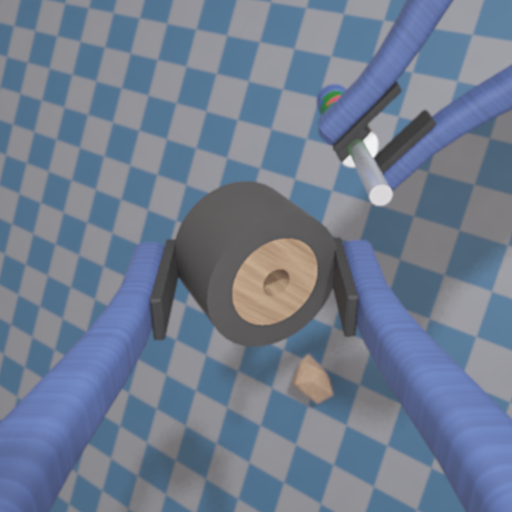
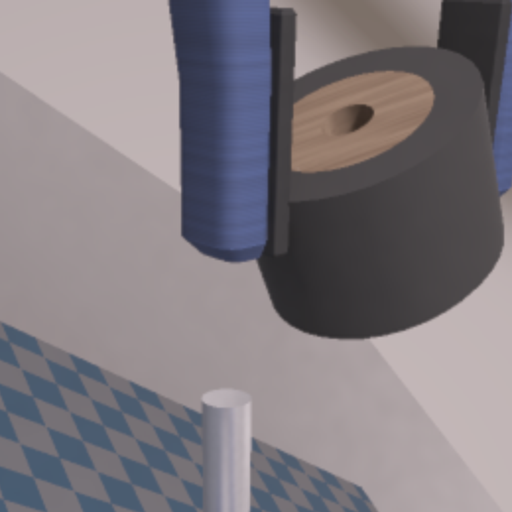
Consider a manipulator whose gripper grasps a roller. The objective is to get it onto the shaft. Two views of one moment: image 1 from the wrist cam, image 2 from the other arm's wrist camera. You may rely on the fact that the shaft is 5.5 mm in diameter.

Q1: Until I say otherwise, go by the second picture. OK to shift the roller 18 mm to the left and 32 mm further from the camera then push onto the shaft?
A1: Not yet. That move goes the wrong way. Swing the roller's back end 18° to the right and 20° further from the camera, pivoting on its leading end. Move the roller 18 mm to the left and 32 mm nearer to the camera. Then push it straight on.
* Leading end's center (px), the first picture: [235, 242]
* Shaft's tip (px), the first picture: [380, 195]
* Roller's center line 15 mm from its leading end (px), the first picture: [264, 270]
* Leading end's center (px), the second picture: [384, 263]
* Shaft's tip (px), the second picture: [226, 398]
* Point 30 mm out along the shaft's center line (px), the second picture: [227, 100]
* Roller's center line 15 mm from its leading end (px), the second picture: [357, 161]
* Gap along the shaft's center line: 7 mm
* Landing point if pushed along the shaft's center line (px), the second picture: [379, 314]
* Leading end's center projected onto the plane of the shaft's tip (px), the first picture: [235, 229]
